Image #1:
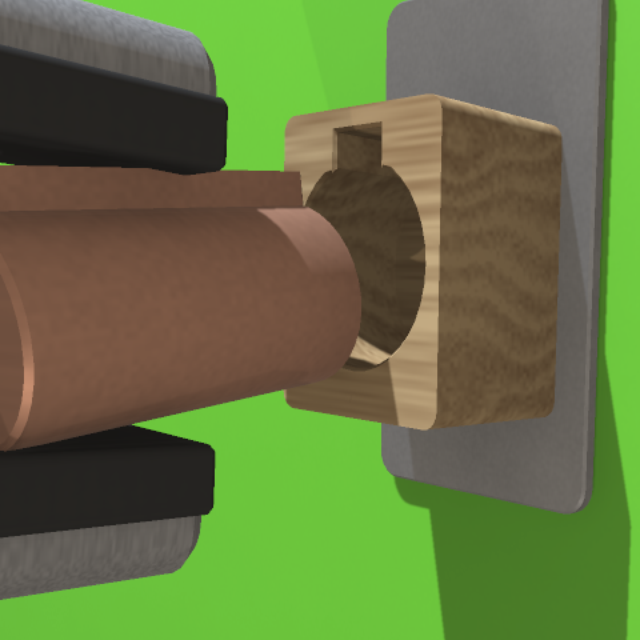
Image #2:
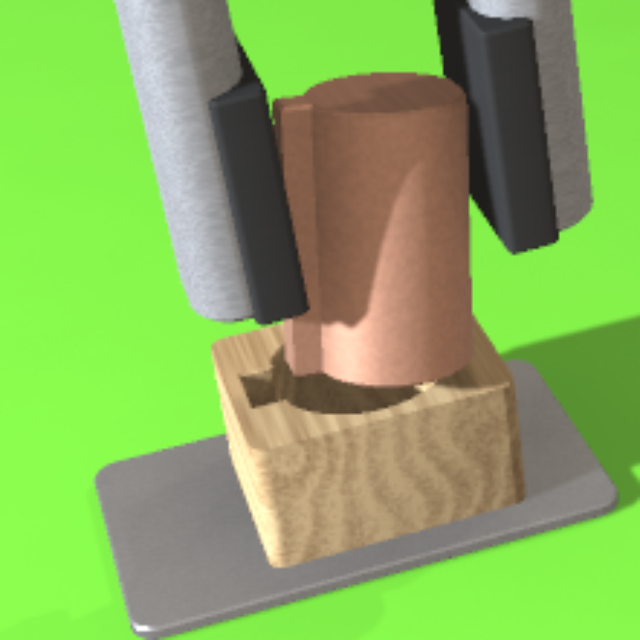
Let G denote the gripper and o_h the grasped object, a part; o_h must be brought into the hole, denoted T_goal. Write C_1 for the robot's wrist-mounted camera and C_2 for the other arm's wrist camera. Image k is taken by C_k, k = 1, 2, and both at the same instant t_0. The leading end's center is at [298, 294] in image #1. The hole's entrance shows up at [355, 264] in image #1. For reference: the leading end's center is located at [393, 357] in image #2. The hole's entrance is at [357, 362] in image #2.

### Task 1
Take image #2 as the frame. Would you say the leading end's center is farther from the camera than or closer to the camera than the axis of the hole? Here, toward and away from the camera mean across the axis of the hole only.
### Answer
Closer

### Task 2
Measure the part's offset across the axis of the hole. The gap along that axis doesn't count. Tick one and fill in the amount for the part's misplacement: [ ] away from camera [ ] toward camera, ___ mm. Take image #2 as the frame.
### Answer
Toward camera, 5.6 mm

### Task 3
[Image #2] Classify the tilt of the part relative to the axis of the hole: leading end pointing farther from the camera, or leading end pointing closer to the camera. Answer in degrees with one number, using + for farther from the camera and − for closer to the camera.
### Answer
-9

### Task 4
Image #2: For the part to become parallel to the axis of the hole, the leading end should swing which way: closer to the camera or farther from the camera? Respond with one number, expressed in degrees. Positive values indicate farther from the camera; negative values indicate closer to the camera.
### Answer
9

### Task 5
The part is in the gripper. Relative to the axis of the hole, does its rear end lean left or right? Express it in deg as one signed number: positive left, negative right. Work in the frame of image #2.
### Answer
-5

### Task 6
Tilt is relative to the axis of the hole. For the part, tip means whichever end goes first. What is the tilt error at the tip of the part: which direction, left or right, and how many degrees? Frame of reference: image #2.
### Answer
Left, 5°

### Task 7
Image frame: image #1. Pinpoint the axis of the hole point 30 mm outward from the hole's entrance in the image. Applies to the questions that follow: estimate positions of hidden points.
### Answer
[90, 246]

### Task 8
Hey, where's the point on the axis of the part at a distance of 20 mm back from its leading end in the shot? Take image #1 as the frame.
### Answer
[146, 312]

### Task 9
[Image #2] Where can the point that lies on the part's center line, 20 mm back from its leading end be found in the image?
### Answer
[388, 220]

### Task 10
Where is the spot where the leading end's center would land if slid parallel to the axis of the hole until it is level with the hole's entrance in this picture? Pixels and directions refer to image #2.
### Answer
[396, 378]

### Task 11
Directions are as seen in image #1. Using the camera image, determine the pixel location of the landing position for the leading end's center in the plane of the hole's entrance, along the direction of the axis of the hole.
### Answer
[323, 295]

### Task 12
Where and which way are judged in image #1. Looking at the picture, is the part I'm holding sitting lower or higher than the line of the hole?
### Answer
lower

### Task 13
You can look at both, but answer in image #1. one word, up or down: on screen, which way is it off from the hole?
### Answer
down
